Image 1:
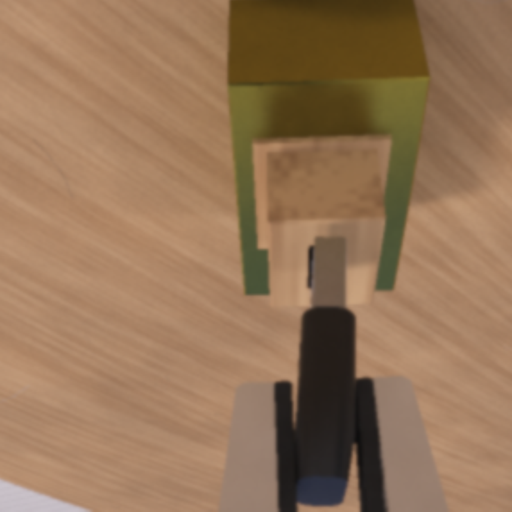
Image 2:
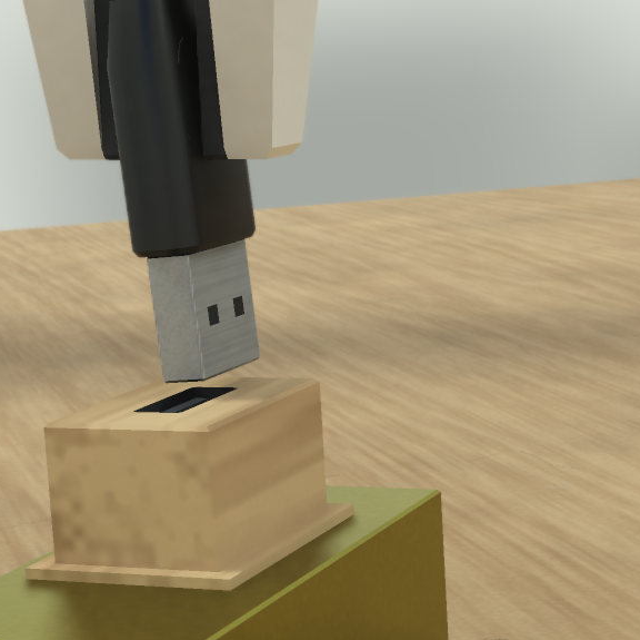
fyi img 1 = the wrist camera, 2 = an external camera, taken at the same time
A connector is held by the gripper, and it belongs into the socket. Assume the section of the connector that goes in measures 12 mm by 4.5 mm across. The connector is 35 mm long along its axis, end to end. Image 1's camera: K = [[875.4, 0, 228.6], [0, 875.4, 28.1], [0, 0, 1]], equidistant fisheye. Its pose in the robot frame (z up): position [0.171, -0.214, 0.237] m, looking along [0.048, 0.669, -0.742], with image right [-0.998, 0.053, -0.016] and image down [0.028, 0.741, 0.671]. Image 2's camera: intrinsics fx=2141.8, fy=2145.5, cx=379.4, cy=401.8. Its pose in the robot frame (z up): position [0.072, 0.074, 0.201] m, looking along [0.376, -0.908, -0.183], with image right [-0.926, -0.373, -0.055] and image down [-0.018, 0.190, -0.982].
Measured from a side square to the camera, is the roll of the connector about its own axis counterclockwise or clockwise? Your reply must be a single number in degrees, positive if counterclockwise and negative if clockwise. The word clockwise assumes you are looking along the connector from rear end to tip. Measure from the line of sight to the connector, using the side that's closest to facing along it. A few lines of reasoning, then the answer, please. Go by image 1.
Across its tip, its midline runs from [312, 258] to [343, 259]
Square to the camera, that would run from [312, 258] to [344, 259]
So it's rolled about 2° clockwise
Answer: -2
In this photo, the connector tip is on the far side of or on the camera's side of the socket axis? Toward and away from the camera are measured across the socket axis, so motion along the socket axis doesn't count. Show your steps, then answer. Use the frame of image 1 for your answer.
Image 1: tip at [328, 258], socket at [324, 267]
Image 2: tip at [213, 371], socket at [186, 399]
Let g be the gap along the axis, d the offset away from image 1's camera, and s the offset to the right in image 1
s ≈ 0.7 mm
In image 1 it looks -1.2 mm out along the axis: 0.85 g + 0.53 d = -1.2
In image 2 it looks 2.5 mm out along the axis: 0.98 g - 0.16 d - 0.07 s = 2.5
Solving: g = 1.8 mm, d = -5.1 mm
Answer: Camera's side
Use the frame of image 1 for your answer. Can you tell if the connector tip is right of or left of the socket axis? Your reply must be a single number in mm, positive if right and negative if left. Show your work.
Tip at [328, 258], socket at [324, 267]
Gap along the axis ≈ 1.8 mm
Pushed straight in, it lands at [327, 248]
Its miss has a component of 4.6 px right
Scale that way ≈ 6.75 px/mm
Offset = 4.6 / 6.75 = 0.7 mm
Answer: 0.7
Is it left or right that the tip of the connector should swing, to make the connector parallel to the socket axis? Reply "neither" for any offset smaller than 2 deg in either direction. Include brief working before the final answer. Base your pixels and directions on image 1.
Tip at [328, 258]
30 mm back along its center line: [322, 453]
If it were straight, that would be at [339, 453]
The difference has a component of 16.4 px left
At about 7.94 px/mm, that's 16.4 / 7.94 = 2.1 mm
Its rear end leans asin(2.1 / 30) = 4° that way, so its tip points right
Answer: Left
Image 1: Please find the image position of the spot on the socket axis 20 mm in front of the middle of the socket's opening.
[330, 387]
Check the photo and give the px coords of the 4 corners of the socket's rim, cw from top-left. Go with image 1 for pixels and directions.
[308, 245], [342, 244], [338, 287], [307, 288]
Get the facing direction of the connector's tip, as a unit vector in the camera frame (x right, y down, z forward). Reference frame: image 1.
[0.09, -0.67, 0.73]
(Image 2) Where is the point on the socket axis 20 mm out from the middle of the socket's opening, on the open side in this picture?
[171, 185]
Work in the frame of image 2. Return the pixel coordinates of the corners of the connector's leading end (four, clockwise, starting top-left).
[162, 383], [220, 361], [261, 358], [204, 381]
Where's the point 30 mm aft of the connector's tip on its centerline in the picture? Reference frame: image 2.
[170, 54]
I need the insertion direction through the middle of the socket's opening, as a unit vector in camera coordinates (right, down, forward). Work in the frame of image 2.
[0.05, 0.98, 0.18]
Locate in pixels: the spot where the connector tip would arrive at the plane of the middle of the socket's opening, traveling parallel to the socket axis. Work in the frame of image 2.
[214, 389]
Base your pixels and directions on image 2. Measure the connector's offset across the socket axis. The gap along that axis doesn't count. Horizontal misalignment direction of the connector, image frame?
right
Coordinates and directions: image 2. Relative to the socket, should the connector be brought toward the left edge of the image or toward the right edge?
It should be brought toward the left edge.
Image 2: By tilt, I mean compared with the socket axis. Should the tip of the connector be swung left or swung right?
It should be swung left.
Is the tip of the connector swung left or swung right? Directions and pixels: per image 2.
It's swung right.
